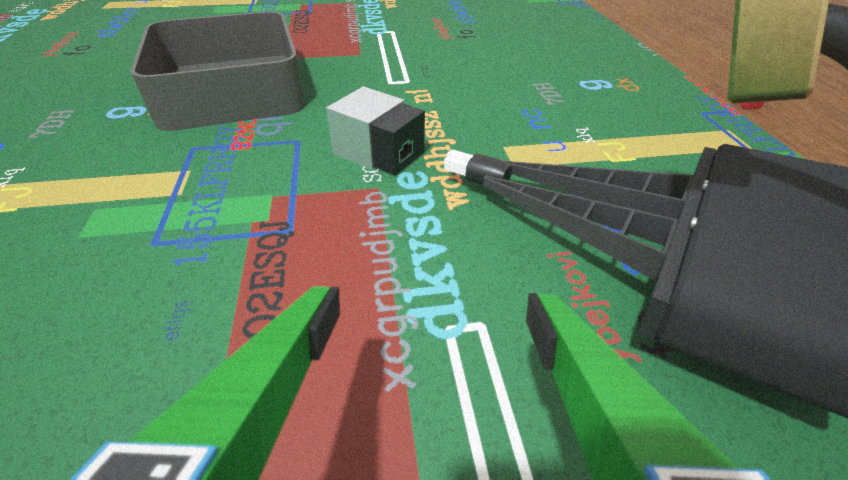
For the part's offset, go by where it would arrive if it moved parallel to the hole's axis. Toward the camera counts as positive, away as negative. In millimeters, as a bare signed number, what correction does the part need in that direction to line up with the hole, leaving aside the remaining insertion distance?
4.1
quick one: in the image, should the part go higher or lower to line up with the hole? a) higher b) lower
b
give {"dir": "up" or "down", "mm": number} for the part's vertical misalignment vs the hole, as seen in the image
{"dir": "up", "mm": 4.6}
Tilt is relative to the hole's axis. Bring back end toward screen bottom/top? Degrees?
Toward screen bottom, 3°
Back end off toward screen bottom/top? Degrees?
Toward screen top, 3°
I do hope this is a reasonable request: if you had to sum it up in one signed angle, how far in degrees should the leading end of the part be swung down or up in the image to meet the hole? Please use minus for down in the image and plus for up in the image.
+3°
